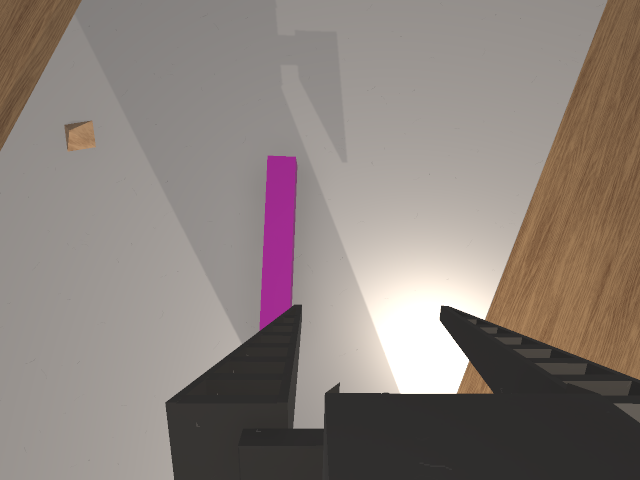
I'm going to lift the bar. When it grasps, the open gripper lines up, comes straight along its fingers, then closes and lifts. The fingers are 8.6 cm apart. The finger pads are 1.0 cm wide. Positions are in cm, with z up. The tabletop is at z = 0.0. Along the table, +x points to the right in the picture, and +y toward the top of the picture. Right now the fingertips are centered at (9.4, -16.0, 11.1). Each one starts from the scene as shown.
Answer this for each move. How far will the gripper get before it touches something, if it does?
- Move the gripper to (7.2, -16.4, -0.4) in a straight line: About 8.8 cm
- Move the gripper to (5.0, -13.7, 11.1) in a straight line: All the way
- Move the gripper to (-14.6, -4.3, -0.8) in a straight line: About 27.0 cm
